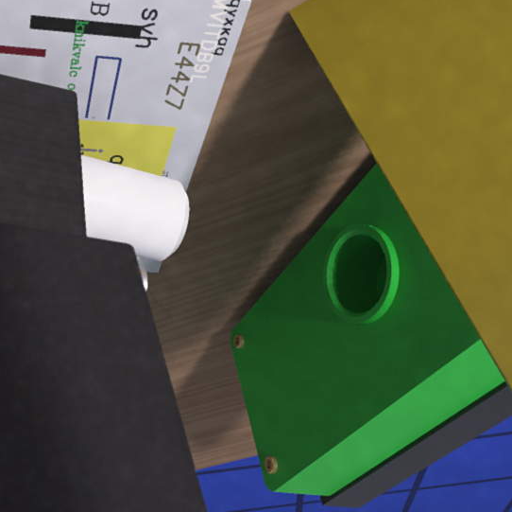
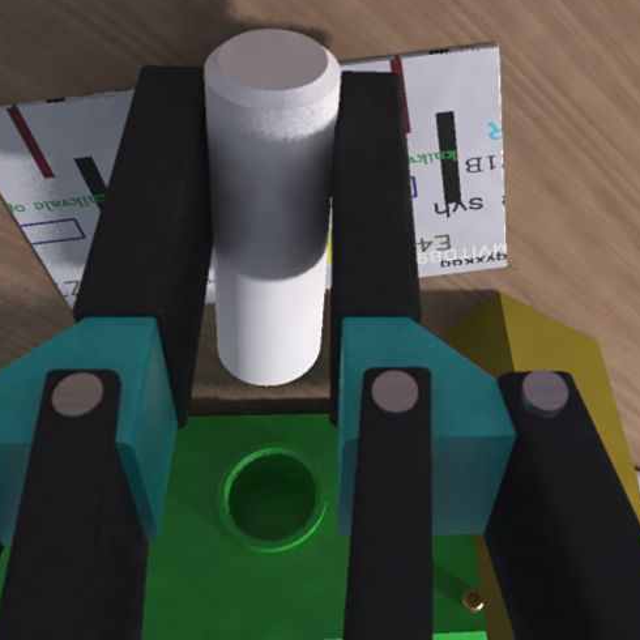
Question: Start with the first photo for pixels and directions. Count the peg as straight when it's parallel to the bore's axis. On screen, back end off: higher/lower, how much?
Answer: Higher, 3°

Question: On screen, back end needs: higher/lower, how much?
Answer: Lower, 3°

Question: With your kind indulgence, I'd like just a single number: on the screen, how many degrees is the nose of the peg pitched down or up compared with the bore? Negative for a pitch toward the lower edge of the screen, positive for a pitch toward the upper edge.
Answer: -3°

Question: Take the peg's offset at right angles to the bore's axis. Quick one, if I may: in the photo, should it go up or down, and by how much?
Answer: Down, 3.4 mm

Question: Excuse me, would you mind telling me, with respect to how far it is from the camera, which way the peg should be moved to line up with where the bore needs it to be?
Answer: Nearer the camera

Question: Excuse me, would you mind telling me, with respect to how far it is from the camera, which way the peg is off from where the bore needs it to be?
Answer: Too far from the camera
